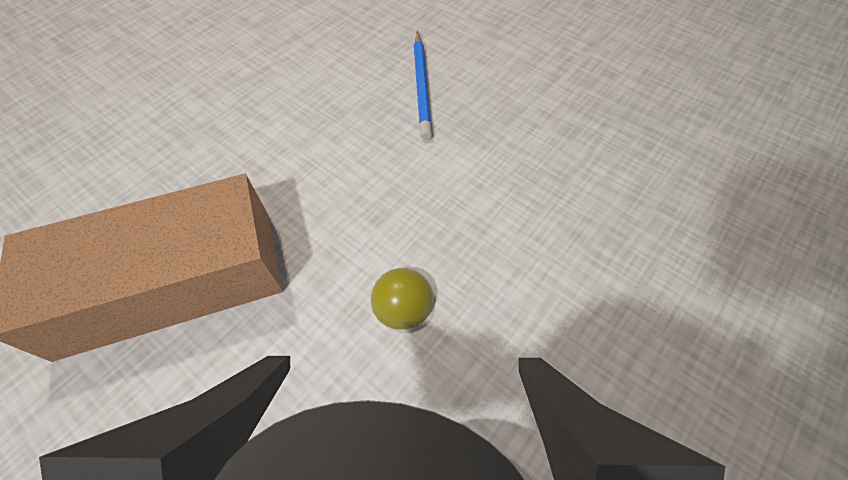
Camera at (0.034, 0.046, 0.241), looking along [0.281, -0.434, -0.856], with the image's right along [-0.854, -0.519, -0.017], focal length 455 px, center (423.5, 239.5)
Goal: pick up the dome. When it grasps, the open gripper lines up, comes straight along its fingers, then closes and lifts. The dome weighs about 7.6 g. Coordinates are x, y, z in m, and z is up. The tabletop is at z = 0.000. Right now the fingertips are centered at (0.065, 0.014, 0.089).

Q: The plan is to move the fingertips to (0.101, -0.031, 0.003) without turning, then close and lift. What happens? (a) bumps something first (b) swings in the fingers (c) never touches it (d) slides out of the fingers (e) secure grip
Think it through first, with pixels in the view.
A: Open fingertips: (332, 304) and (468, 305)
Their height above the table: 0.003 m
Way in: clear.
The fingers overlap it by 0.012 m from their tips.
Width at the pads: 0.033 m
Once gripped, the pads press on it about 20° from head-on.
Weight: about 7.6 g
Center of mass: (401, 294)
The pads can hold that.
Answer: e
